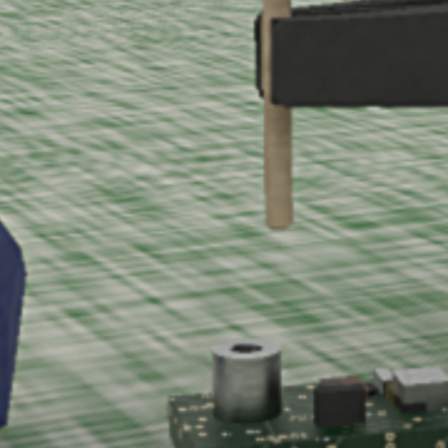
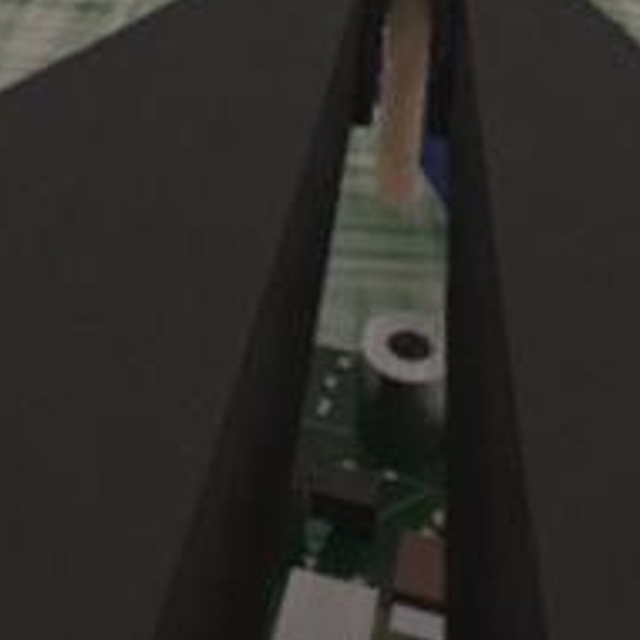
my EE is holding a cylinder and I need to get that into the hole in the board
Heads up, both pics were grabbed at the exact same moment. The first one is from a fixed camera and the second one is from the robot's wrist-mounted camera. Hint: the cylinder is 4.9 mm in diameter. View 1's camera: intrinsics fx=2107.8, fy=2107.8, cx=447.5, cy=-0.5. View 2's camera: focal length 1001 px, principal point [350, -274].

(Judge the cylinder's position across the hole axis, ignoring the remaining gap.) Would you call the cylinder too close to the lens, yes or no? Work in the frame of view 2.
Yes
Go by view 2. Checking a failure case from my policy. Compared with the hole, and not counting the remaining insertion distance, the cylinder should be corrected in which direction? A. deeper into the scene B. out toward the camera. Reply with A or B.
A
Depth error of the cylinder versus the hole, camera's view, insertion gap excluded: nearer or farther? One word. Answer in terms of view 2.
nearer
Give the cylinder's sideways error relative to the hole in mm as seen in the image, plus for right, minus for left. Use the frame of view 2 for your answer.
-3.6 mm
